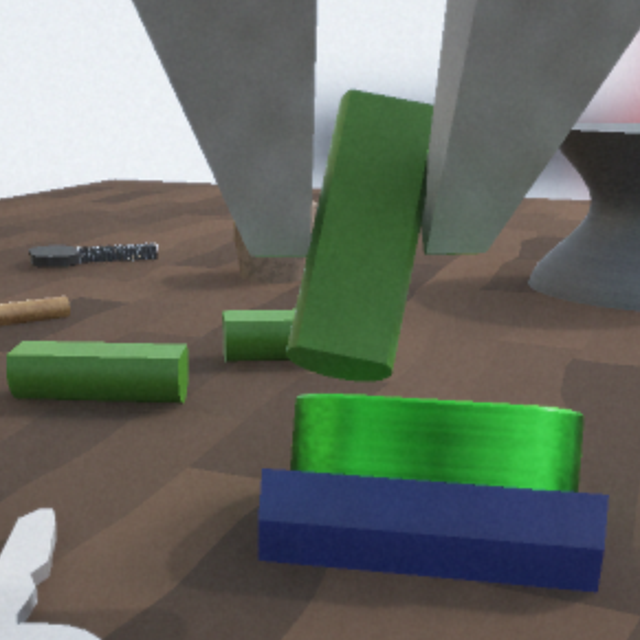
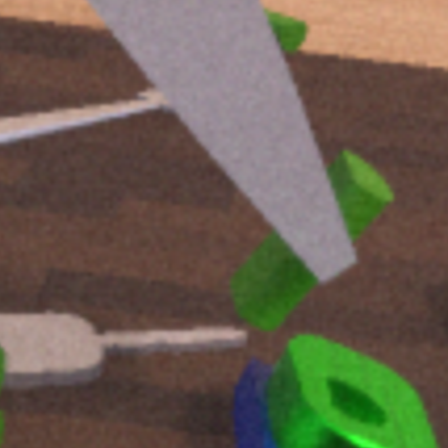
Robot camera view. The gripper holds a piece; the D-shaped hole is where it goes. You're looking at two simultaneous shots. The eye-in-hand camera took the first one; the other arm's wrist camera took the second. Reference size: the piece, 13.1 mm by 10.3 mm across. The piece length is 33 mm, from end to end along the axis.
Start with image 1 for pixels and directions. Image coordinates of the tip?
(338, 363)
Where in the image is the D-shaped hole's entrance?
(471, 408)
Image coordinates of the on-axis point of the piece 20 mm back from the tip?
(370, 211)
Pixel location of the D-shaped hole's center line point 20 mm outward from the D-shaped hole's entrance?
(482, 264)
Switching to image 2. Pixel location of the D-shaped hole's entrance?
(351, 401)
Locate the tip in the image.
(248, 305)
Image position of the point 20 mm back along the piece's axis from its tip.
(316, 228)
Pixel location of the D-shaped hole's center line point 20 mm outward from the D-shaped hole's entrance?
(405, 308)
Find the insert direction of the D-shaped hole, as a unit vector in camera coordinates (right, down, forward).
[-0.46, 0.83, 0.31]
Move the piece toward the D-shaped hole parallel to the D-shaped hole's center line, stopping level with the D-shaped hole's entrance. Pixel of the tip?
(241, 317)
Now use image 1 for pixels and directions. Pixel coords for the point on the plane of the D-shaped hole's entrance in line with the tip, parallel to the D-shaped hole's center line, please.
(337, 386)
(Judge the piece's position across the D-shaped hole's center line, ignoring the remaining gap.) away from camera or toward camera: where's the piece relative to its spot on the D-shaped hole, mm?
toward camera, 20.3 mm
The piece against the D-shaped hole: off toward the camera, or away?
toward the camera
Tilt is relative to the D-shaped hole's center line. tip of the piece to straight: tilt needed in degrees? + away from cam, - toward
+11°
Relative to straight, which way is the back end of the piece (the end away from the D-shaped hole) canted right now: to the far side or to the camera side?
Far side
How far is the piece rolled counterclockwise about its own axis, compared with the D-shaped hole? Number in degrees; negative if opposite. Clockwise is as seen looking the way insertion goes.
9
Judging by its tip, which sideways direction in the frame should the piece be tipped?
Right
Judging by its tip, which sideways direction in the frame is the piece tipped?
Left
